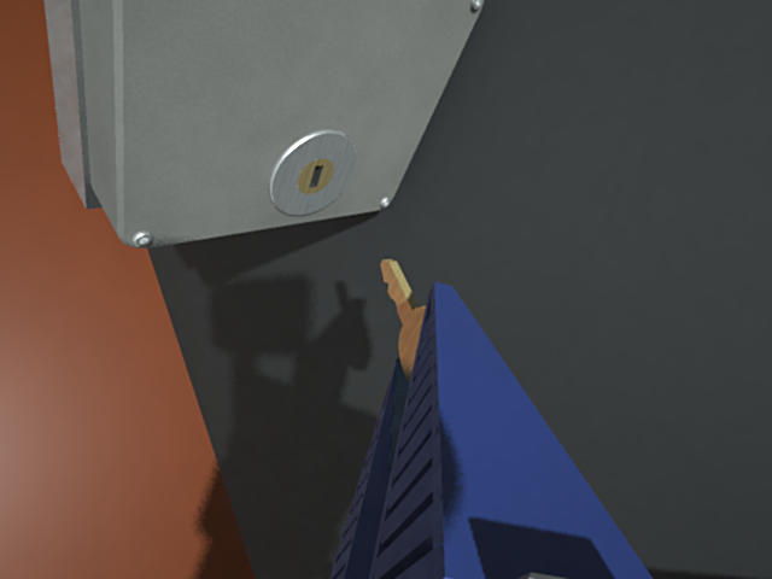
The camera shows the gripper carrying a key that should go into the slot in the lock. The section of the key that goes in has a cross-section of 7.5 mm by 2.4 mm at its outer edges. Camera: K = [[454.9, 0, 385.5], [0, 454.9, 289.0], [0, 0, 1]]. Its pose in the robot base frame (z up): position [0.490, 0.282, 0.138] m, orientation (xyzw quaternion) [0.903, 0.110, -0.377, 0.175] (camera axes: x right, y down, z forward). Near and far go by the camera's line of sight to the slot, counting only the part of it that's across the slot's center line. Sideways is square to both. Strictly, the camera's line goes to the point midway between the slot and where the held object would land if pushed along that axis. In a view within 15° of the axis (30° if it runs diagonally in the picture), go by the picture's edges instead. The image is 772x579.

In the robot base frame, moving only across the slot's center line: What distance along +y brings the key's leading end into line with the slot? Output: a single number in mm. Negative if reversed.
3

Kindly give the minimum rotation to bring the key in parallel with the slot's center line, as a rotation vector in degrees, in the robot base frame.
[6, 12, 6]

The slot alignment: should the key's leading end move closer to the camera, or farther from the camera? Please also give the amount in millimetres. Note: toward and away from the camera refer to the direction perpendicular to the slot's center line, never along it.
3 mm closer

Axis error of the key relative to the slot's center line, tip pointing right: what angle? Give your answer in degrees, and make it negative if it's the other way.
13

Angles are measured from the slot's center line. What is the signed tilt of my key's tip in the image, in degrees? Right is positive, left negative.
13°

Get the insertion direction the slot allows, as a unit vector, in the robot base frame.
[-0.90, 0.44, 0.00]

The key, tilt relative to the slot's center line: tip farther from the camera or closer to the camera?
Farther

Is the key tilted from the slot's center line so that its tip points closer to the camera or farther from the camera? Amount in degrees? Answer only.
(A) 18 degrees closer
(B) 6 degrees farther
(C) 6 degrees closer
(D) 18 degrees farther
B

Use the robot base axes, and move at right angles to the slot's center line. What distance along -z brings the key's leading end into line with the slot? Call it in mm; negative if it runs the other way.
-2

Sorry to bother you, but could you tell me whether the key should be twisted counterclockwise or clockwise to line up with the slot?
Clockwise

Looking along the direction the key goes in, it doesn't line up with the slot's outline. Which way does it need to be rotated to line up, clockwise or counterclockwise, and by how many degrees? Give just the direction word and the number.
clockwise 8

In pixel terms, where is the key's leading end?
(385, 262)

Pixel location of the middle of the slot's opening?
(316, 176)

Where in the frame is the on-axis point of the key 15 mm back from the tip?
(405, 304)

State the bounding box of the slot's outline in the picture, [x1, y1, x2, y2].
[308, 165, 323, 187]

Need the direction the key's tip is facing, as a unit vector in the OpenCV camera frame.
[-0.37, -0.80, 0.47]

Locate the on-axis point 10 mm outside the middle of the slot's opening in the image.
(333, 196)

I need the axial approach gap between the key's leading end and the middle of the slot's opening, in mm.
37

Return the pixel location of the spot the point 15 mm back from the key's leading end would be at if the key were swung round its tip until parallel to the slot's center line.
(416, 298)

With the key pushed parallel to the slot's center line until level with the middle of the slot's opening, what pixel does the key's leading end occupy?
(317, 184)

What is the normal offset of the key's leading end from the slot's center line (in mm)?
3
